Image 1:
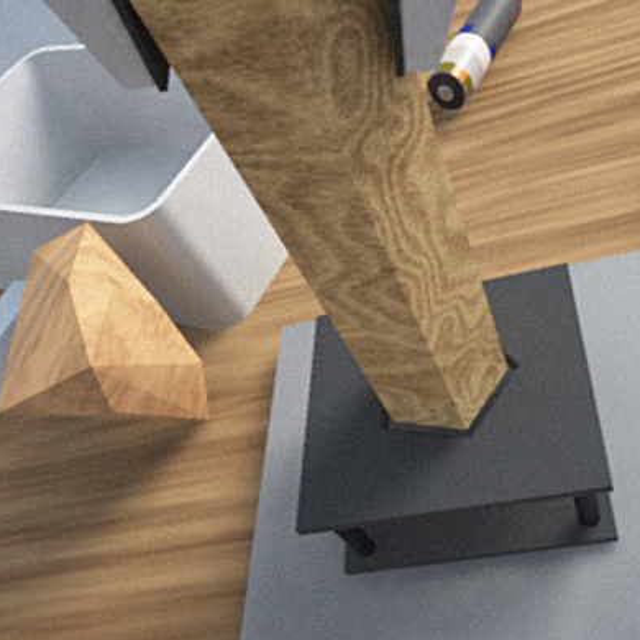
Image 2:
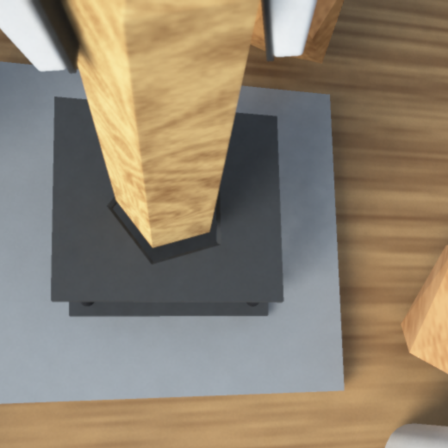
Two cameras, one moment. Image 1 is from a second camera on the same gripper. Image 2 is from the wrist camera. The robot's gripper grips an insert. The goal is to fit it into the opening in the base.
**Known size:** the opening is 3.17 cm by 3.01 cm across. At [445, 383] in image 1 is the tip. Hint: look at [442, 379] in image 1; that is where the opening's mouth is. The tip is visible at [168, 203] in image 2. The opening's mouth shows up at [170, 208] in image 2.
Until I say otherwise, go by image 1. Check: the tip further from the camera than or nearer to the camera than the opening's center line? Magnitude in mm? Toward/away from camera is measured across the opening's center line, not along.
Nearer, 1.6 mm
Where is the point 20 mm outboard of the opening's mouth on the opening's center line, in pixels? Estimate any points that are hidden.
[416, 323]
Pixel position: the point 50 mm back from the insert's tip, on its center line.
[367, 212]
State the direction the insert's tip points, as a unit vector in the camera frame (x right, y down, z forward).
[0.26, 0.53, 0.80]
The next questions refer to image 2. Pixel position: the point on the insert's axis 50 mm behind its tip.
[166, 117]
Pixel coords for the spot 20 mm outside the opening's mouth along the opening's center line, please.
[170, 181]
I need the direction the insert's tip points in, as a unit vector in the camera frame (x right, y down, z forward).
[-0.24, 0.13, 0.96]
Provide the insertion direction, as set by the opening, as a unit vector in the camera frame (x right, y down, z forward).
[-0.24, 0.13, 0.96]
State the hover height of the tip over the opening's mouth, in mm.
0.2 mm
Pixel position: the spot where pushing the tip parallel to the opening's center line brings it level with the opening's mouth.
[168, 203]
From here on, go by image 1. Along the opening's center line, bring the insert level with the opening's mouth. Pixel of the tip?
[445, 383]
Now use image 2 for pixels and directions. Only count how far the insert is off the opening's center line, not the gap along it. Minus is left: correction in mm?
0.7 mm
